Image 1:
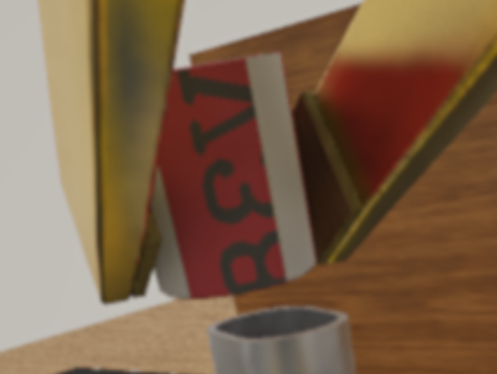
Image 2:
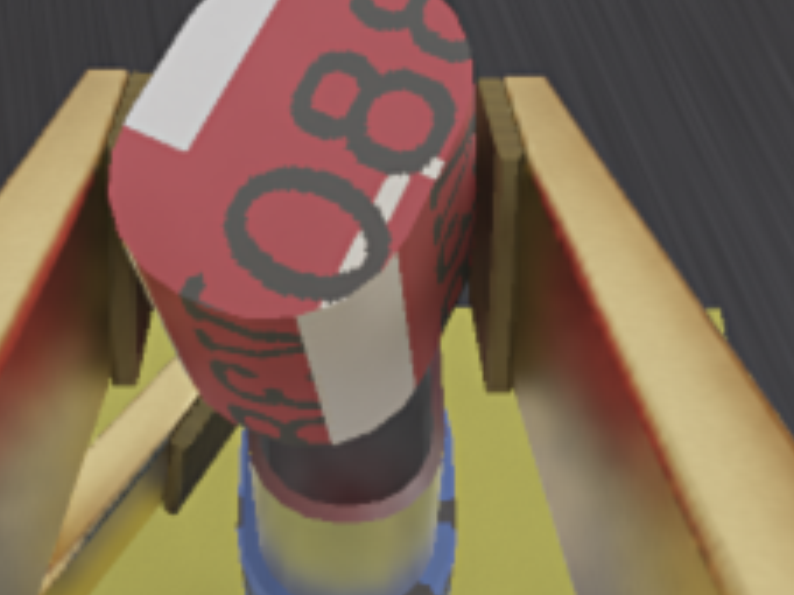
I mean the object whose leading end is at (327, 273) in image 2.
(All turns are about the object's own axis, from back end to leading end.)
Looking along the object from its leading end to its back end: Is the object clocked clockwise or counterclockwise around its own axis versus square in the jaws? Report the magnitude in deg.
Counterclockwise, 26 degrees
